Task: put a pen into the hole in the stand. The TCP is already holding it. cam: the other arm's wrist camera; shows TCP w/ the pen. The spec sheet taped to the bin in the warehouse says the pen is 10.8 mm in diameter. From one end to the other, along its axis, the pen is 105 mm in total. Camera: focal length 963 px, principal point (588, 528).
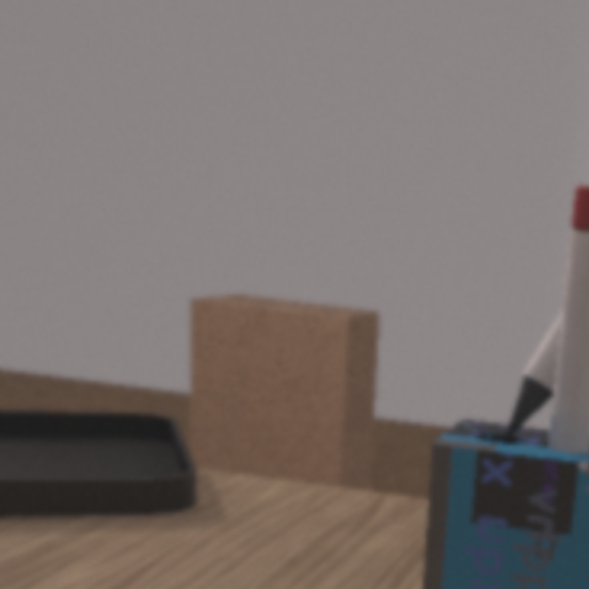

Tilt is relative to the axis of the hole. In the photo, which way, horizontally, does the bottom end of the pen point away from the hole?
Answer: Left
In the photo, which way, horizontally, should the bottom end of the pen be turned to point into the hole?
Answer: Right
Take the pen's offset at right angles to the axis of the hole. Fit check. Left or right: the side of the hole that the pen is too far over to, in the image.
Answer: Right
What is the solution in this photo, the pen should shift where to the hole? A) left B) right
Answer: A
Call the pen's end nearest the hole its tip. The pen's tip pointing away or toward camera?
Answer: toward
